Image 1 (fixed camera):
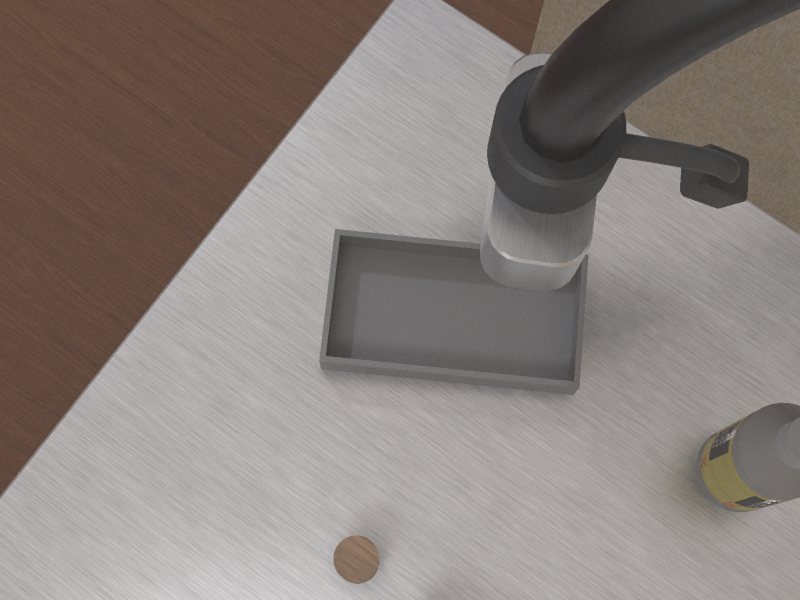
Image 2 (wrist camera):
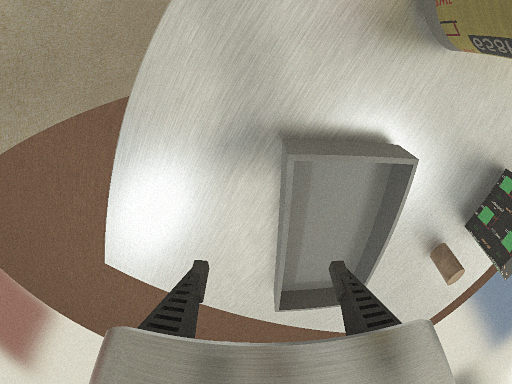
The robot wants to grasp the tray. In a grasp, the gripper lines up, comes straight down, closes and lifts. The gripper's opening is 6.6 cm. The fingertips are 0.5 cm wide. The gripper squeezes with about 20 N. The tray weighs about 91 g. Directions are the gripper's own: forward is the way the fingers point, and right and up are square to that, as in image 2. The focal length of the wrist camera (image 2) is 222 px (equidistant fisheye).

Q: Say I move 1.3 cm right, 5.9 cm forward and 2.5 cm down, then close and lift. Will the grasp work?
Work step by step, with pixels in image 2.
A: Open fingertips: [239, 229] and [319, 229]
Their height above the table: 0.8 cm
Way in: clear.
The fingers overlap it by 2.0 cm from their tips.
Width at the pads: 0.3 cm
Once gripped, the pads press on it head-on.
Weight: about 91 g
Center of mass: [330, 241], 4.7 cm horizontally from the middle of where it's gripped
The pads can hold that.
Answer: Yes.

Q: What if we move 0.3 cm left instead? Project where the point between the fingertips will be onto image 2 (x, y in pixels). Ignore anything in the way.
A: [264, 266]

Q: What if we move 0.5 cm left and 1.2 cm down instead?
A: [260, 279]
